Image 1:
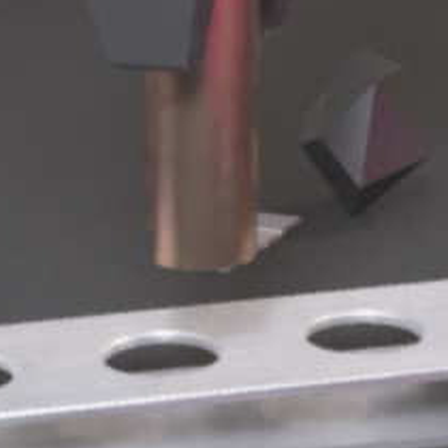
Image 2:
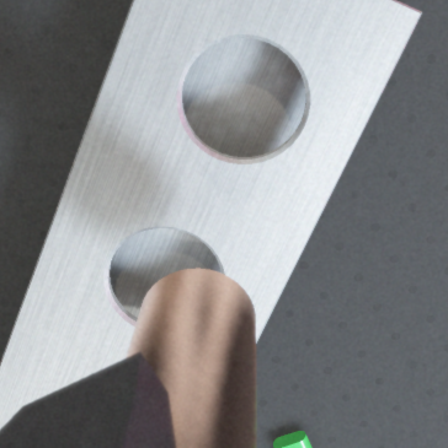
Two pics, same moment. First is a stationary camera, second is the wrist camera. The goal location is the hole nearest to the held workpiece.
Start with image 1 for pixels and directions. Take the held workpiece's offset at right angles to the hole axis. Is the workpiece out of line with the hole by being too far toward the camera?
Yes
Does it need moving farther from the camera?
Yes.
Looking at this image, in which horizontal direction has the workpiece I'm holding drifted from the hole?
To the right.
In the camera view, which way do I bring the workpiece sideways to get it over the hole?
To the left
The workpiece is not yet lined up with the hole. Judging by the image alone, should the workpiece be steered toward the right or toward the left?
Toward the left
